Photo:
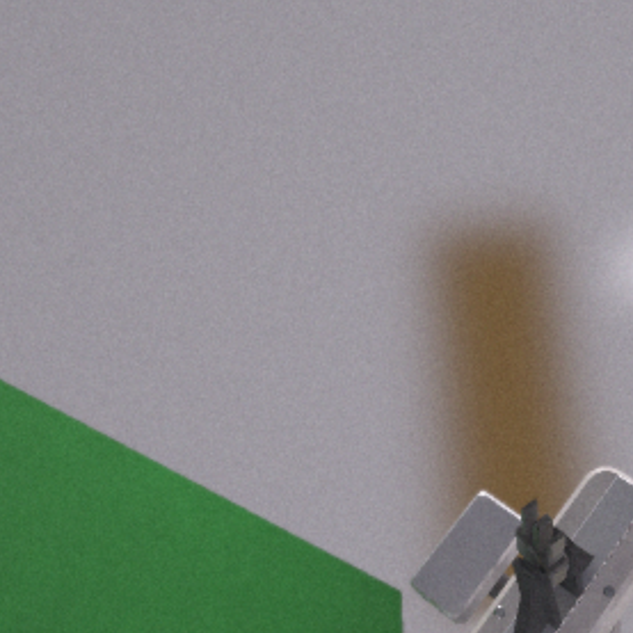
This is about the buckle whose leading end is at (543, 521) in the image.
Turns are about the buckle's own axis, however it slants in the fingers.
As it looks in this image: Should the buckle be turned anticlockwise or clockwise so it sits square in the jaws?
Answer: Anticlockwise
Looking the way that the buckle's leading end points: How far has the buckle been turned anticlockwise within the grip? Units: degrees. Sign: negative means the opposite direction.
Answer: 16
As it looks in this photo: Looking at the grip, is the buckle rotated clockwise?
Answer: Yes
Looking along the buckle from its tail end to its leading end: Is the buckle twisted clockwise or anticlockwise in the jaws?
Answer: Anticlockwise
